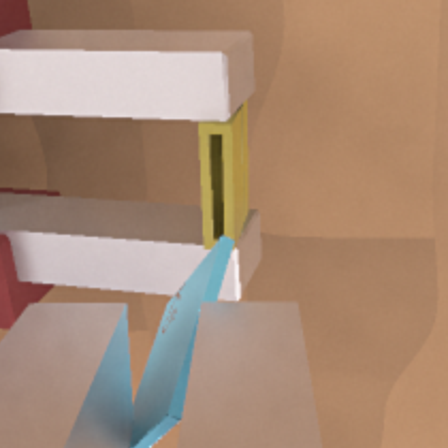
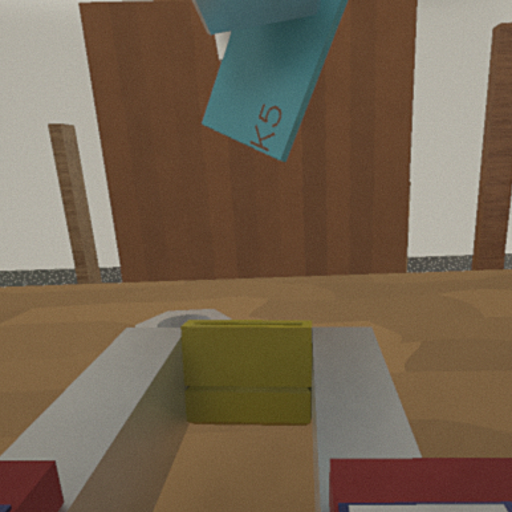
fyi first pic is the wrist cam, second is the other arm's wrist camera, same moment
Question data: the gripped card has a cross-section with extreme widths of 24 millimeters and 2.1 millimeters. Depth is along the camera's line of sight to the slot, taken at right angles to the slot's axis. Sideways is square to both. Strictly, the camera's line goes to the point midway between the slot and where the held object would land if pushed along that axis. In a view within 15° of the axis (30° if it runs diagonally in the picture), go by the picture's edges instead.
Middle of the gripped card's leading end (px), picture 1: (199, 273)
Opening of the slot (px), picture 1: (217, 189)
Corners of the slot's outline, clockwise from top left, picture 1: (209, 134), (221, 135), (224, 241), (213, 240)
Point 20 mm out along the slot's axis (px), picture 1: (198, 229)
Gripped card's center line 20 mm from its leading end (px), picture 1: (166, 374)
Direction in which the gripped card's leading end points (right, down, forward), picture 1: [0.20, -0.77, 0.60]
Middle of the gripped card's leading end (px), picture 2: (241, 142)
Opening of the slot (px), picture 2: (248, 323)
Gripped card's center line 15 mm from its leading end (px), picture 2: (266, 71)
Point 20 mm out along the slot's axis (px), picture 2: (245, 233)
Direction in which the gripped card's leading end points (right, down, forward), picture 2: [-0.39, 0.87, 0.30]
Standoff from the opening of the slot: 39.2 mm
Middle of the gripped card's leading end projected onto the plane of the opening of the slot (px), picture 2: (246, 319)
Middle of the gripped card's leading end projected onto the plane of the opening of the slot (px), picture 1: (235, 186)
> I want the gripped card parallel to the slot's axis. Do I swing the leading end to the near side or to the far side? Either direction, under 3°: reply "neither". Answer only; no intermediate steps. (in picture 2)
Near side
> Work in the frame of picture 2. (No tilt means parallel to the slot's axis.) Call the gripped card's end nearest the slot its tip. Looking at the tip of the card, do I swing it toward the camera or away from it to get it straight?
Toward
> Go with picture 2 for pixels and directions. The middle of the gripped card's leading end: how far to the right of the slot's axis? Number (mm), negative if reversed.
-0.3
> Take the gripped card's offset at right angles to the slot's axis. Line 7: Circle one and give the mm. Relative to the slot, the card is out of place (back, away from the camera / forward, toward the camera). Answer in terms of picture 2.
Back, away from the camera, 4.0 mm
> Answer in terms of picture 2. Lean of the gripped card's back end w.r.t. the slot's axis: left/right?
Right
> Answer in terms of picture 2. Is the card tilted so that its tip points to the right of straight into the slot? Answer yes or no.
no
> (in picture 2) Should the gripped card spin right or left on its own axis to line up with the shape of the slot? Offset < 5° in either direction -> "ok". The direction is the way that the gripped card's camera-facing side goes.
Right
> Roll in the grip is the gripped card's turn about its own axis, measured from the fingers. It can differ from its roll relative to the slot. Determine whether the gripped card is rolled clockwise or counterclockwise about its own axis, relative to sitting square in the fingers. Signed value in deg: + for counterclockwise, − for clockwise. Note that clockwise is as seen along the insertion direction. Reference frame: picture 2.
-27.3
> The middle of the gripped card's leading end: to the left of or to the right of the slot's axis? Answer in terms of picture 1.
Right
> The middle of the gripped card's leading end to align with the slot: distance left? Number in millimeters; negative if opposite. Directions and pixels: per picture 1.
3.2
